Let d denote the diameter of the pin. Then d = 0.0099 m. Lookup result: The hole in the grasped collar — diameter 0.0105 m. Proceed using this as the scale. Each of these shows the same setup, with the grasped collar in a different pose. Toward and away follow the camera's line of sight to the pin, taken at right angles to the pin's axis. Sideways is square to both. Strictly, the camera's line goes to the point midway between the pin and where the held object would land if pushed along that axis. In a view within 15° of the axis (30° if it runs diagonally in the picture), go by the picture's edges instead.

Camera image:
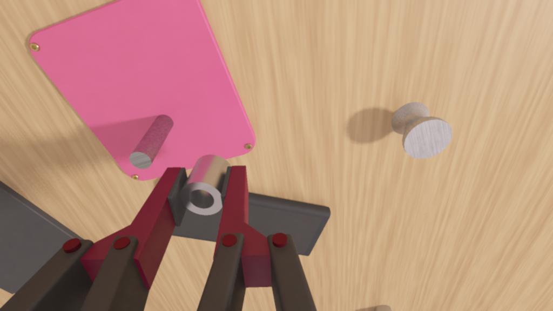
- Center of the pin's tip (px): (140, 160)
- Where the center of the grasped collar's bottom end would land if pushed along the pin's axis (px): (214, 167)
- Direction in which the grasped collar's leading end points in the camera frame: [0.07, -0.55, 0.83]

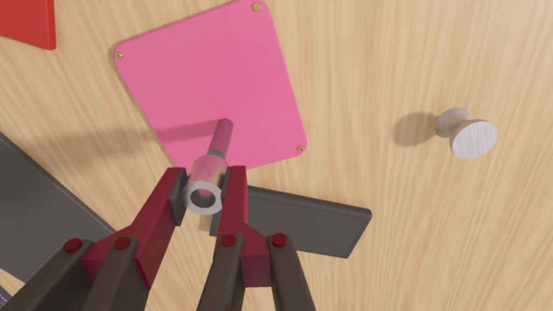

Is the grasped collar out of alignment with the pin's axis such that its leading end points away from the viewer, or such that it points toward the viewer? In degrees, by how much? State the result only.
0 degrees

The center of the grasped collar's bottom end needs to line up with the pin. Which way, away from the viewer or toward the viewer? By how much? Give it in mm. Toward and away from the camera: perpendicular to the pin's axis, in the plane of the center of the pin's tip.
0.0 mm
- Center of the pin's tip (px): (215, 158)
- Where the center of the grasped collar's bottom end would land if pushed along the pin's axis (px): (215, 158)
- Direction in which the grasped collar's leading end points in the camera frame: [-0.01, -0.53, 0.85]

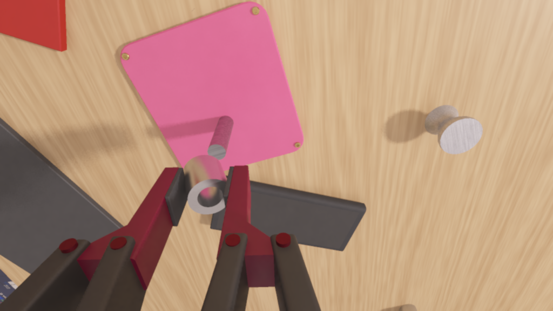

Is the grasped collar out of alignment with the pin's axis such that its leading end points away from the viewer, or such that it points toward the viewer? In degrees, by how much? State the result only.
8 degrees away

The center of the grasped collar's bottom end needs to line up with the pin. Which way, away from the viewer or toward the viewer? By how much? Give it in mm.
1.3 mm away
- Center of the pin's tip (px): (216, 152)
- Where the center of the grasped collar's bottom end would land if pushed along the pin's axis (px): (211, 148)
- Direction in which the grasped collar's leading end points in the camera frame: [-0.36, -0.48, 0.80]

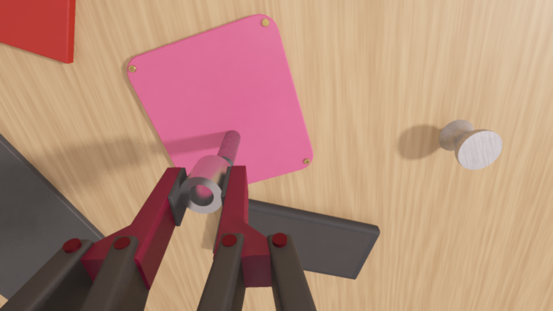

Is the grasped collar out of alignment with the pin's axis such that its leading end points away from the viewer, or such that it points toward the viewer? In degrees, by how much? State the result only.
2 degrees toward

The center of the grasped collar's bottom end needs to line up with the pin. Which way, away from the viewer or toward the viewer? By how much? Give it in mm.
0.4 mm away
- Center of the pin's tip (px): (223, 165)
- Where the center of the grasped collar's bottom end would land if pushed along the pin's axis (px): (217, 162)
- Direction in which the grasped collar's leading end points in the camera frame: [0.06, -0.43, 0.90]

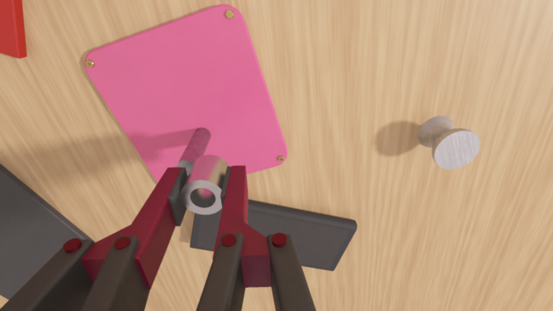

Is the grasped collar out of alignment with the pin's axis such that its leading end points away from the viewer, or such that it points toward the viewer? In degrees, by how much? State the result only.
0 degrees

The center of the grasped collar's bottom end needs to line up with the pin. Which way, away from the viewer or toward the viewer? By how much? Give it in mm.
7.0 mm away
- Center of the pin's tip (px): (186, 168)
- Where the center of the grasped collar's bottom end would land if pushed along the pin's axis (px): (213, 165)
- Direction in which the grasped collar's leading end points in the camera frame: [-0.01, -0.51, 0.86]

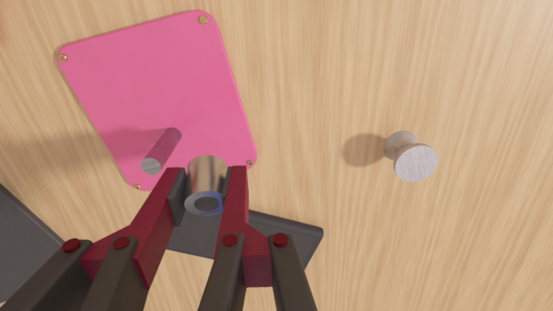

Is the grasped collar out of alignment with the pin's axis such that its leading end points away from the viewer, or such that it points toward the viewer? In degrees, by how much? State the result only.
11 degrees toward

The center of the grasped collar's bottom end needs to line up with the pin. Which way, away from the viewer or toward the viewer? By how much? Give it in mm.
18.7 mm away
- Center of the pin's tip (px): (151, 166)
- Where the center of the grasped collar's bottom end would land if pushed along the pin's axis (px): (210, 159)
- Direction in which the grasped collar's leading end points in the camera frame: [-0.15, -0.72, 0.68]

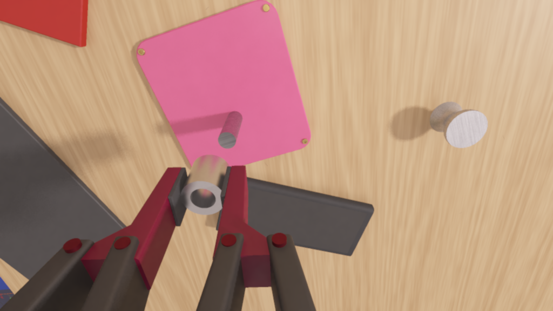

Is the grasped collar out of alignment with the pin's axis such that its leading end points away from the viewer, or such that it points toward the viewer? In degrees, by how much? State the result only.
5 degrees toward

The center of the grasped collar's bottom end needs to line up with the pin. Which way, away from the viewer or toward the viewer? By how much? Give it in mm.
5.1 mm toward
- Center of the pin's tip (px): (227, 140)
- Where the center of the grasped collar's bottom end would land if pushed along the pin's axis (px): (220, 147)
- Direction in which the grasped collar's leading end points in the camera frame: [-0.01, -0.53, 0.85]

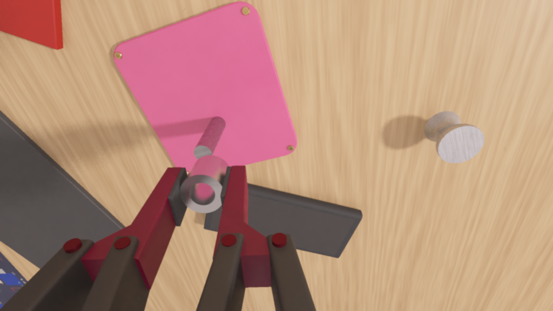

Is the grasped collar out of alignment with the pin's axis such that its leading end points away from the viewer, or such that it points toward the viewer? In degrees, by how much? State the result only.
10 degrees away

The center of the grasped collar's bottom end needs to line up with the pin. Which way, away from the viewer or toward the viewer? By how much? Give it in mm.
5.5 mm away
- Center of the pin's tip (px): (202, 153)
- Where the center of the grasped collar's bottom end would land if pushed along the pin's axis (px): (220, 152)
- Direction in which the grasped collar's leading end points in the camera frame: [-0.01, -0.39, 0.92]
